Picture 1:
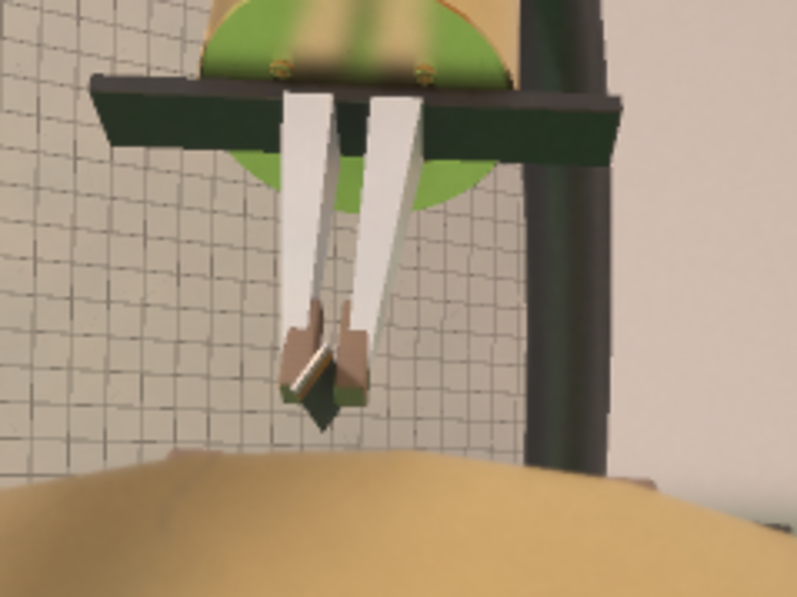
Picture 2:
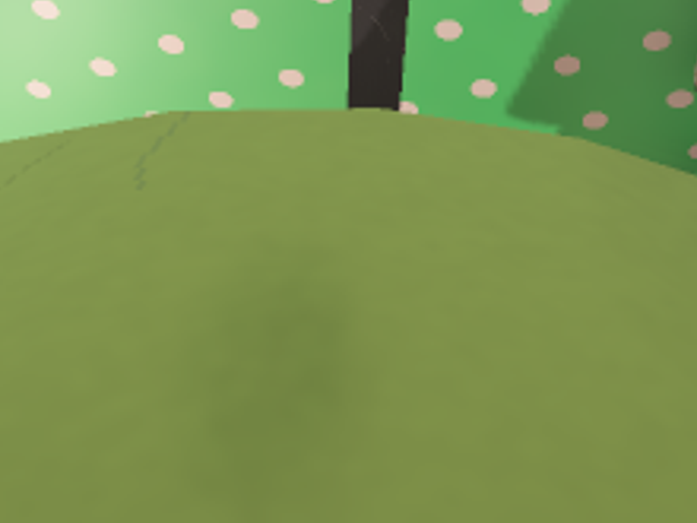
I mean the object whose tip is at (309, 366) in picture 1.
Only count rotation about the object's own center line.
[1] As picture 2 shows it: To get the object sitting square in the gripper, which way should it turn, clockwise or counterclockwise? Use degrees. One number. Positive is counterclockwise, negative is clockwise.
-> -32
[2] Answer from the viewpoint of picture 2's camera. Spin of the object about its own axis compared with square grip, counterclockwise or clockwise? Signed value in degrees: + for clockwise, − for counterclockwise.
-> -32
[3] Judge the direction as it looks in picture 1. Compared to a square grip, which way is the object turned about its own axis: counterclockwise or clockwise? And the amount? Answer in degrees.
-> 32° clockwise
